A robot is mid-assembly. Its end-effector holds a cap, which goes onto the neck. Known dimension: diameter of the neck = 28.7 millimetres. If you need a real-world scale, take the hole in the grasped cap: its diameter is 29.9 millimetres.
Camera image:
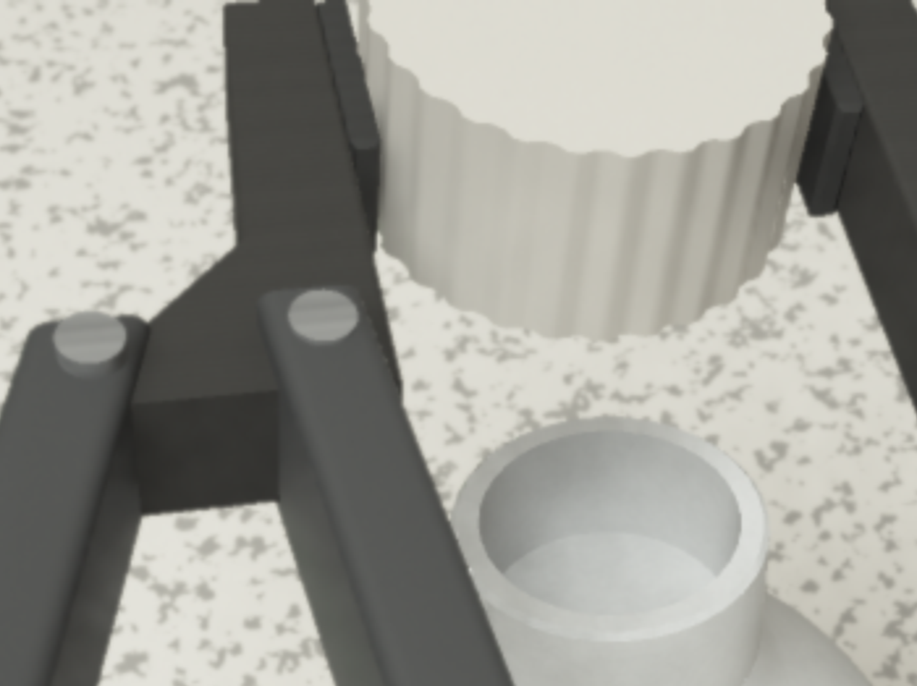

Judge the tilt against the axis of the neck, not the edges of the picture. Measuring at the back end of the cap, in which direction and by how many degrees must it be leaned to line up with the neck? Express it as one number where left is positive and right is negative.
+6°

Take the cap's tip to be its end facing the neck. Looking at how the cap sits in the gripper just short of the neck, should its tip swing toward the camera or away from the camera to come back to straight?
Its tip should swing 8° toward the camera.

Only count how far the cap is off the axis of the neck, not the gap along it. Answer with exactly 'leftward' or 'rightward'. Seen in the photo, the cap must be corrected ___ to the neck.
rightward

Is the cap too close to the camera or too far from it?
Too far

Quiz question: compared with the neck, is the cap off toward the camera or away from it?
Away from it
